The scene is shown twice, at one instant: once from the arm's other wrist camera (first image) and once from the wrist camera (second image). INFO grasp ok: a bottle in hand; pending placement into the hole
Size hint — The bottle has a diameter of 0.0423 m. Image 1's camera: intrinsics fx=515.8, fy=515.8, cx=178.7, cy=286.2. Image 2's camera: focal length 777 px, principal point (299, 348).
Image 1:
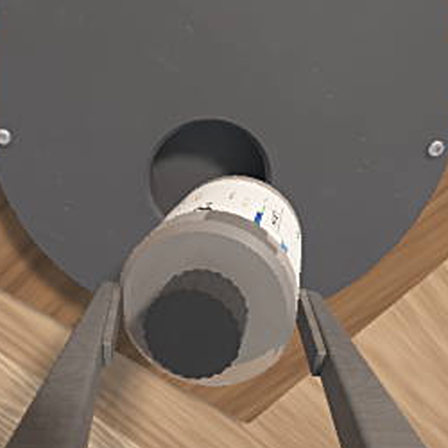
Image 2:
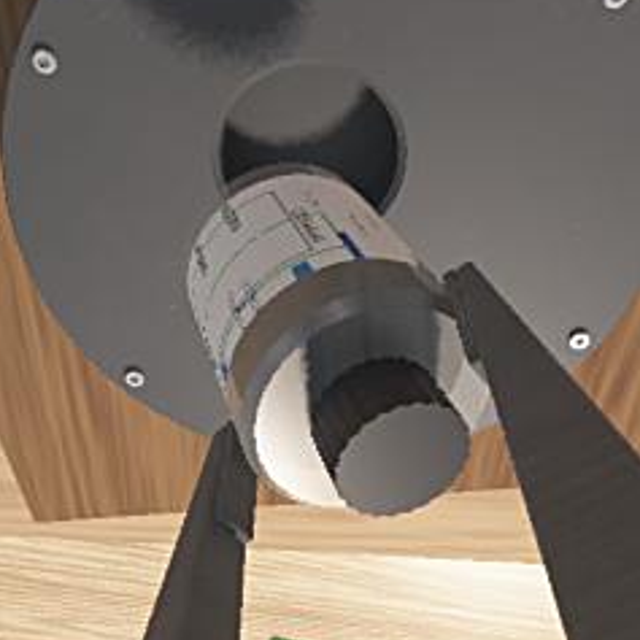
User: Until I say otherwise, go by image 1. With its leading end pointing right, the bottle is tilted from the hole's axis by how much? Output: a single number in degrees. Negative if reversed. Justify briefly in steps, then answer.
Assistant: Leading end at (235, 239)
50 mm back along its center line: (208, 299)
If it were straight, that would be at (251, 335)
The difference has a component of 38.5 px left
At about 4.09 px/mm, that's 38.5 / 4.09 = 9.4 mm
Its back end leans asin(9.4 / 50) = 11° that way, so its leading end points right
Answer: 11
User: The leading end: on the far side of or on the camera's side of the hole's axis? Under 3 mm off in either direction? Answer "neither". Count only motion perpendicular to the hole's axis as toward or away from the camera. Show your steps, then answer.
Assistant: Image 1: leading end at (235, 239), hole at (207, 183)
Image 2: leading end at (279, 255), hole at (308, 159)
Let g be the gap along the axis, d the offset away from image 1's camera, and s the offset to the right in image 1
s ≈ 7.5 mm
In image 1 it looks 19.0 mm out along the axis: 0.38 g + 0.92 d - 0.04 s = 19.0
In image 2 it looks 20.0 mm out along the axis: 0.35 g - 0.58 d + 0.74 s = 20.0
Solving: g = 45.1 mm, d = 2.3 mm
Answer: neither
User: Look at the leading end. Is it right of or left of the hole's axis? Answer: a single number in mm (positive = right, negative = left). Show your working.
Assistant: Leading end at (235, 239), hole at (207, 183)
Gap along the axis ≈ 45.2 mm
Pushed straight in, it lands at (226, 185)
Its miss has a component of 18.8 px right
Scale that way ≈ 2.5 px/mm
Offset = 18.8 / 2.5 = 7.5 mm
Answer: 7.5
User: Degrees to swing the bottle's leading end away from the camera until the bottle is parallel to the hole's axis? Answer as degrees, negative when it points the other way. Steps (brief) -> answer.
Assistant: Leading end at (235, 239)
50 mm back along its center line: (208, 299)
If it were straight, that would be at (251, 335)
The difference has a component of 36.1 px towards the camera
At about 3.24 px/mm, that's 36.1 / 3.24 = 11.1 mm
Its back end leans asin(11.1 / 50) = 13° that way, so its leading end points away from the camera
Answer: -13
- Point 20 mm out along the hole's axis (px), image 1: (209, 204)
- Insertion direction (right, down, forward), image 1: [0.01, -0.56, 0.83]
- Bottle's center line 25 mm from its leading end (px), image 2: (313, 312)
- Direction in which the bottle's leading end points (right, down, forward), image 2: [-0.28, -0.53, 0.80]
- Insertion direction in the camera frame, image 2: [0.01, -0.56, 0.83]
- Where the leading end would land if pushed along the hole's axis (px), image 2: (284, 176)
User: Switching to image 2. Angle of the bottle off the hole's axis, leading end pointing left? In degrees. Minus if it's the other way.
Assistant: 17
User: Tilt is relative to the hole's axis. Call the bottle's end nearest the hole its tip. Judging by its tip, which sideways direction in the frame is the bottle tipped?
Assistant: Left
